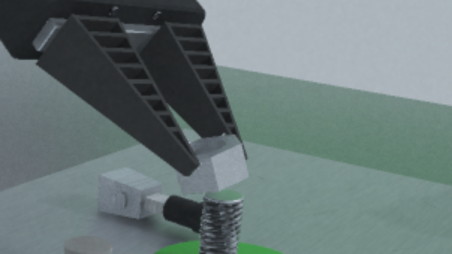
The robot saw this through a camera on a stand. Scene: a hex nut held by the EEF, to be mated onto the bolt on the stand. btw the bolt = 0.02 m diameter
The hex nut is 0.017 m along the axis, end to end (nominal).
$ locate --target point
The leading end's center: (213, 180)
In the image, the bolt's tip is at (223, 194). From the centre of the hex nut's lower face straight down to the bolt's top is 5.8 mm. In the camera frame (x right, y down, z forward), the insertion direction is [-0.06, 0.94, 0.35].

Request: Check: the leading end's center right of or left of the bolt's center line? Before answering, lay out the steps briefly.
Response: Leading end at (213, 180), bolt at (223, 194)
Gap along the axis ≈ 5.8 mm
Pushed straight on, it lands at (212, 192)
Its miss has a component of 11.5 px left
Scale that way ≈ 2.09 px/mm
Offset = 11.5 / 2.09 = 5.5 mm
Answer: left
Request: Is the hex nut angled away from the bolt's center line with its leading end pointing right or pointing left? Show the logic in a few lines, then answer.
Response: Leading end at (213, 180)
10 mm back along its center line: (208, 161)
If it were straight, that would be at (215, 160)
The difference has a component of 6.4 px left
At about 2.11 px/mm, that's 6.4 / 2.11 = 3.0 mm
Its tail end leans asin(3.0 / 10) = 17° that way, so its leading end points right
Answer: right
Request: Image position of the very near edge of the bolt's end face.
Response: (223, 200)
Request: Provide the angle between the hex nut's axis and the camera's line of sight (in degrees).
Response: 72°
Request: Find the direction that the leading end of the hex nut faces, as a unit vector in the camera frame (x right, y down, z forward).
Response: [0.24, 0.91, 0.33]
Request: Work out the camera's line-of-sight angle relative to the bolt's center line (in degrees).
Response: 72°
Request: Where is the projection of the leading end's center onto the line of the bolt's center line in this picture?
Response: (224, 183)
